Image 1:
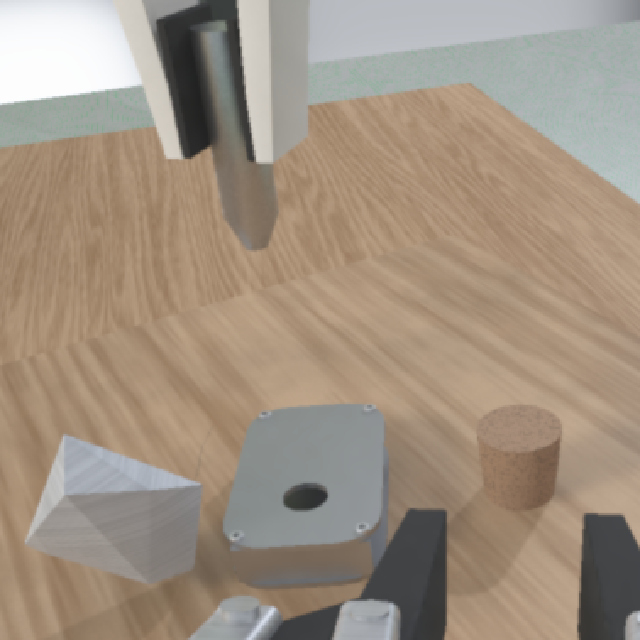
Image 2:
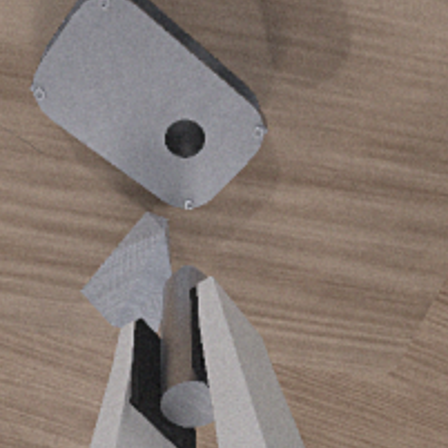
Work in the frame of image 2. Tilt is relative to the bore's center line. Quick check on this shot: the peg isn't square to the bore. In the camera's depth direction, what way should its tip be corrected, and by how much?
Toward the camera, 2°
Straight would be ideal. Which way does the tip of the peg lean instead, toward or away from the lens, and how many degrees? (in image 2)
Away from the lens, 2°
